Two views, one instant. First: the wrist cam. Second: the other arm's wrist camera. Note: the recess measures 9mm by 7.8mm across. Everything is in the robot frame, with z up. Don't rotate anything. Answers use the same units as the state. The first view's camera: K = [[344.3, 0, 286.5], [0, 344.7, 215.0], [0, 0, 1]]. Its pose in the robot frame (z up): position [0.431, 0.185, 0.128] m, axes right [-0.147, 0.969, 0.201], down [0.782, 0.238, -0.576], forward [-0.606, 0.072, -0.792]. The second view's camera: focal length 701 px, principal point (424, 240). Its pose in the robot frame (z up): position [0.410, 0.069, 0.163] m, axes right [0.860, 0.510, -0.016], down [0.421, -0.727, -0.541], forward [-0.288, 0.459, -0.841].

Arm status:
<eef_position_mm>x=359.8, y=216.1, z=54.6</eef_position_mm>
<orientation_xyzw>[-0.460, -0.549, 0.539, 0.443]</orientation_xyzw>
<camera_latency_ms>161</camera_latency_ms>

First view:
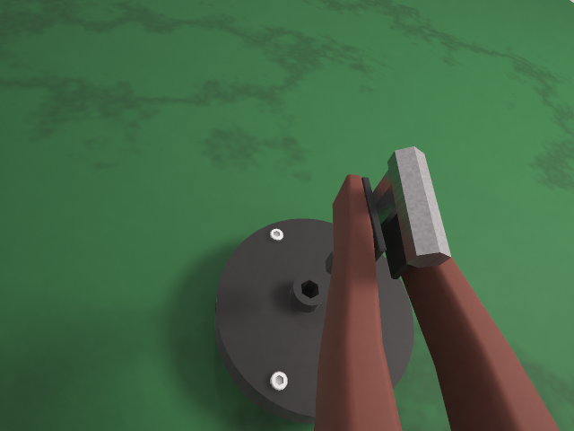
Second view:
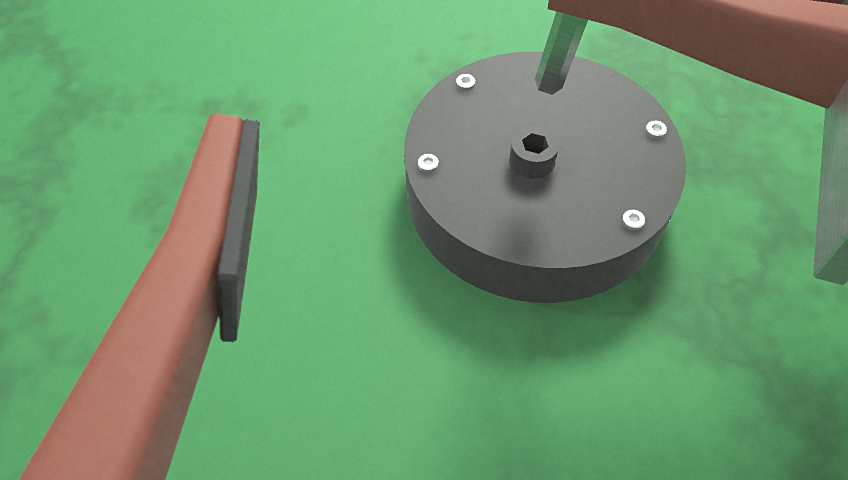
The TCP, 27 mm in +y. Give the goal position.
x=359.8, y=243.1, z=54.6
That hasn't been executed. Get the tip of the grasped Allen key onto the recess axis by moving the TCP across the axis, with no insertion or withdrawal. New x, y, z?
x=360.5, y=211.9, z=54.6
